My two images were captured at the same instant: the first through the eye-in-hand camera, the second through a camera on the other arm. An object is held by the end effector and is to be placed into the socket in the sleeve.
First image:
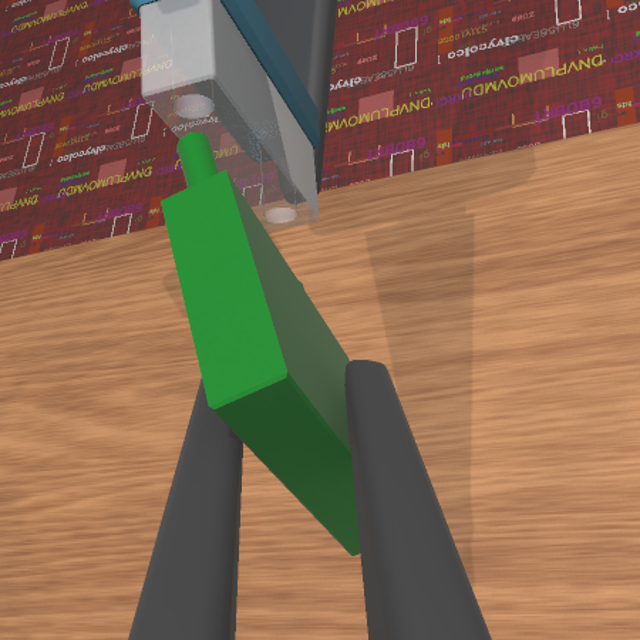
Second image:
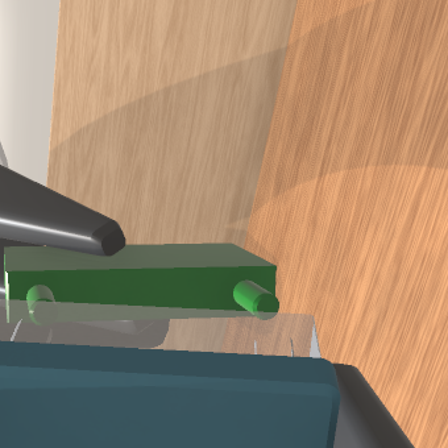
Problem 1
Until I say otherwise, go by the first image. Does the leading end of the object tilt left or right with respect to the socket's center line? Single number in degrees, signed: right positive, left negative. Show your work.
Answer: Leading end at [245, 221]
30 mm back along its center line: [292, 372]
If it were straight, that would be at [256, 406]
The difference has a component of 36.5 px right
At about 7.07 px/mm, that's 36.5 / 7.07 = 5.2 mm
Its back end leans asin(5.2 / 30) = 10° that way, so its leading end points left
=> -10
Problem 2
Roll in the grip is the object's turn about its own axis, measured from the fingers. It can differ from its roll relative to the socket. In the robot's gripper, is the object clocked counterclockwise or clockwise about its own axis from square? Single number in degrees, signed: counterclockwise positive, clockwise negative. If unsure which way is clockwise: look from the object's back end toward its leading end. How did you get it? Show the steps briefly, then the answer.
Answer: Across its leading end, its midline runs from [232, 227] to [258, 215]
Square in the fingers, that would run from [231, 223] to [259, 219]
So it's rolled about 23° counterclockwise
=> 23
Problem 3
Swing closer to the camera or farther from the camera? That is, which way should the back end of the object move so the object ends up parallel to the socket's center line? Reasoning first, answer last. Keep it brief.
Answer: If it were straight, the object would be seen about 63° from end-on
It's seen about 46° from end-on
Its back end leans 63 - 46 = 17° closer to the camera, so its leading end points farther from the camera
=> Farther
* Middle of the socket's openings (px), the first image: [241, 167]
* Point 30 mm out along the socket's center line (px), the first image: [251, 344]
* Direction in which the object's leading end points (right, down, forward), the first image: [-0.22, -0.76, 0.61]
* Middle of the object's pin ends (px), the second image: [157, 310]
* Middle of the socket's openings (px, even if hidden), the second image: [152, 337]
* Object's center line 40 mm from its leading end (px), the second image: [123, 271]
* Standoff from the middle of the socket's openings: 9.6 mm
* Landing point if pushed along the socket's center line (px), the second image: [153, 337]
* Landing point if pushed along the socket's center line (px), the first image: [242, 167]
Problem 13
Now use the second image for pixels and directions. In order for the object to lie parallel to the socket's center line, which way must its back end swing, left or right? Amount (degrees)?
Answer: Right, 11 deg
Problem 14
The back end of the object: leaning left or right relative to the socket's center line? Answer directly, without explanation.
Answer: Left
